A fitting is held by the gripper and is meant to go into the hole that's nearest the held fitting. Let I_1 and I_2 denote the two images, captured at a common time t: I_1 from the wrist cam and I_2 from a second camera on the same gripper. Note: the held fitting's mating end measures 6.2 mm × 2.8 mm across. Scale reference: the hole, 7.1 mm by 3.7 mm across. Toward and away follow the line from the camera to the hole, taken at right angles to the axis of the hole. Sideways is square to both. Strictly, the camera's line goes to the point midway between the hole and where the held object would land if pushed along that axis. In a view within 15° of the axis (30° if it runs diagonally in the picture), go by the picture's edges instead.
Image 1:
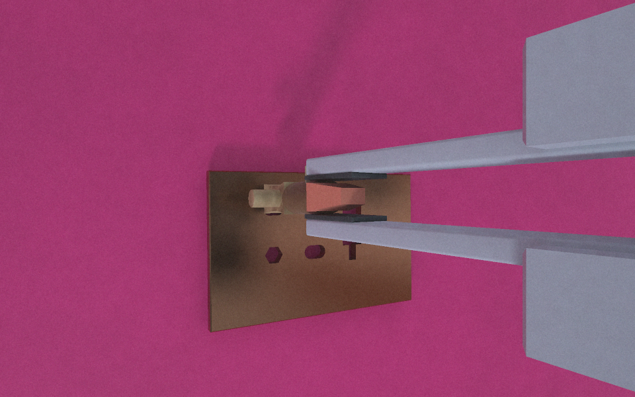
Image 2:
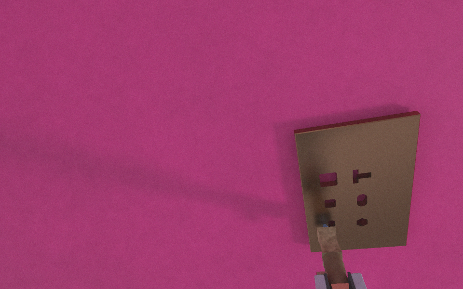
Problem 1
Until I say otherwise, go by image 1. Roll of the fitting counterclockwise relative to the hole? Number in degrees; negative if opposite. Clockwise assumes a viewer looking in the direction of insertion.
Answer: -0.6
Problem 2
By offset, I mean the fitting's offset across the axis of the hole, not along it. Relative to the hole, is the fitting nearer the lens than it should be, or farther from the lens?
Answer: Nearer
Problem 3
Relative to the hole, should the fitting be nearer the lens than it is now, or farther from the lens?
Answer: Farther
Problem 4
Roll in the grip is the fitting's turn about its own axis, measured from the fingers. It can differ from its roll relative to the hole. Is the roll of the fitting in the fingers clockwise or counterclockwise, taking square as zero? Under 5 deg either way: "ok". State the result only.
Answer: ok
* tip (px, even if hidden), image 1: (272, 199)
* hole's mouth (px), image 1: (273, 209)
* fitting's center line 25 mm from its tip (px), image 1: (303, 197)
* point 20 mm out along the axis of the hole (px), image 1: (296, 211)
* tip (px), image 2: (324, 226)
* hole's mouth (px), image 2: (331, 224)
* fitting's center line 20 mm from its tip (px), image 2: (331, 256)
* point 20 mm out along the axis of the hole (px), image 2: (340, 255)
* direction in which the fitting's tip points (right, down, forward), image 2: [0.12, -0.51, 0.85]
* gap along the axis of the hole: 0.2 mm
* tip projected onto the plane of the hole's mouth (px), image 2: (324, 226)
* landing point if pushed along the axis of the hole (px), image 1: (272, 199)
